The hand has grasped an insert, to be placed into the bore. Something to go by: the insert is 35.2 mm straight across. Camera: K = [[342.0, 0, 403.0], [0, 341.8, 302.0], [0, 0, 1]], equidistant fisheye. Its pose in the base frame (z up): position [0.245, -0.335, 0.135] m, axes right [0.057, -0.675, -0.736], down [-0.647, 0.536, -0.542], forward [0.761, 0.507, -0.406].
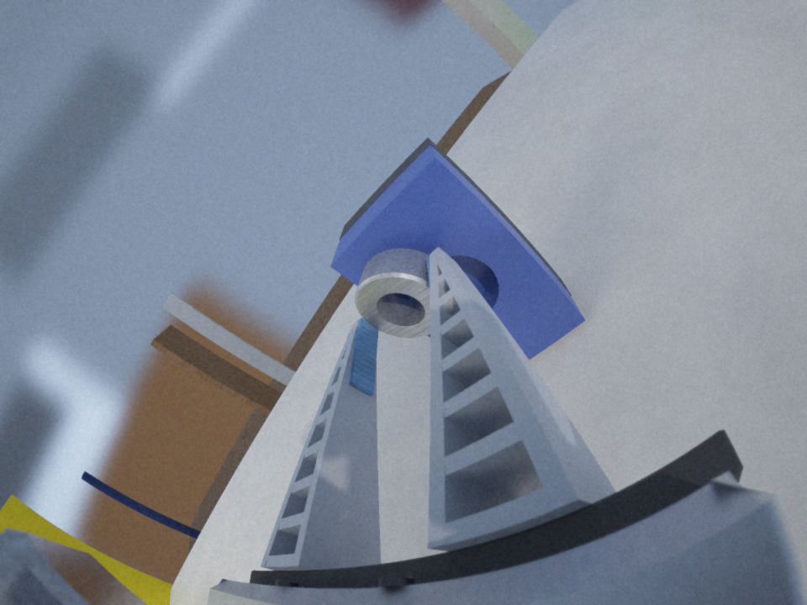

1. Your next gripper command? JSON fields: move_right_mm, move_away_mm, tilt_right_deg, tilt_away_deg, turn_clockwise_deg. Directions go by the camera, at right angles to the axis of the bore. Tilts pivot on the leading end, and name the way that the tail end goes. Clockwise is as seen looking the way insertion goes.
{"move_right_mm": 18.9, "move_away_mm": 11.4, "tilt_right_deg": 11, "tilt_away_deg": -9, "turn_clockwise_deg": 0}

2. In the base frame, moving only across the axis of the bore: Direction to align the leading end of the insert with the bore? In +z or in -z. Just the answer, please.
-z

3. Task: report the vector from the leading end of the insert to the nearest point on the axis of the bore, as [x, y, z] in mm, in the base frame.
[0.6, -7.4, -20.8]

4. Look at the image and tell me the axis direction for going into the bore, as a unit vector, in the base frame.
[1.00, 0.08, 0.00]

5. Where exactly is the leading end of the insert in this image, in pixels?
x=406, y=283

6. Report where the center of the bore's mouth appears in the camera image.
x=455, y=295

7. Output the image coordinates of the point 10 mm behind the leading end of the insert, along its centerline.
x=402, y=302

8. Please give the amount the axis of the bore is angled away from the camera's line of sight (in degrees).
37

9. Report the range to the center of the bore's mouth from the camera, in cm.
14.4 cm

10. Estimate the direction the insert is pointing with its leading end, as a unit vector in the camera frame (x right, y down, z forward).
[0.17, -0.73, 0.66]

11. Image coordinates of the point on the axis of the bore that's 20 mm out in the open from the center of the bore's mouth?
x=461, y=326

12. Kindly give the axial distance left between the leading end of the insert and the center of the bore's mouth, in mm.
4.5

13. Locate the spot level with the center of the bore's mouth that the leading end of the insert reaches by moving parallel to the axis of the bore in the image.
x=406, y=277

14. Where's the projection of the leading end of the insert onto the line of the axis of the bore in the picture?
x=456, y=301
